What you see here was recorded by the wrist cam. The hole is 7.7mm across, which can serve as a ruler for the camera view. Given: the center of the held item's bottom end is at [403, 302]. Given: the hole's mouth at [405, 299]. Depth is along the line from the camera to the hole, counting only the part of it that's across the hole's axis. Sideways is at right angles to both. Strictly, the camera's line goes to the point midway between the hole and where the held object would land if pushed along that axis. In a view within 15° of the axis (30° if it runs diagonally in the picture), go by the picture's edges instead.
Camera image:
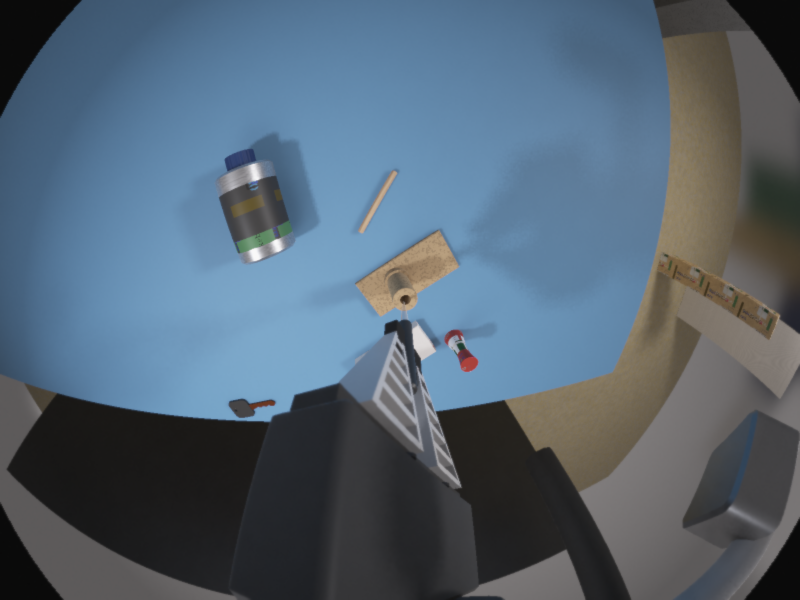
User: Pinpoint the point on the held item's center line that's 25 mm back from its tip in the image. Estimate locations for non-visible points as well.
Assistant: [404, 319]
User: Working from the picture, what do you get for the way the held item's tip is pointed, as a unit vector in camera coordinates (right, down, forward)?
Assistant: [-0.02, -0.44, 0.90]
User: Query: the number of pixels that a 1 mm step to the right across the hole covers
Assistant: 1.4
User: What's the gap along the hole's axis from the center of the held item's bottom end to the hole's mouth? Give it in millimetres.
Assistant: 1.7 mm
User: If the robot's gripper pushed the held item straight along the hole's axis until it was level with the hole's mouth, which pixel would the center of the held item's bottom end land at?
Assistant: [403, 301]
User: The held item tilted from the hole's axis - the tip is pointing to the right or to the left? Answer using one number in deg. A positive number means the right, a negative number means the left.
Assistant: 8.1
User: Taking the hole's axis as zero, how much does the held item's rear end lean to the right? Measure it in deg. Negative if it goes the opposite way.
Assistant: -8.1
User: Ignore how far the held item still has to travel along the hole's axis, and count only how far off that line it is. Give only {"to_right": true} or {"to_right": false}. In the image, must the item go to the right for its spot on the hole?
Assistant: {"to_right": true}
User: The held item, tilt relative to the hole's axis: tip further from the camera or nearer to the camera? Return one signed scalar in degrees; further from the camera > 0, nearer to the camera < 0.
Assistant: 3.7
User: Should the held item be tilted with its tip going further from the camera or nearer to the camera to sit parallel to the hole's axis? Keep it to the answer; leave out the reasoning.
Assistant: Nearer
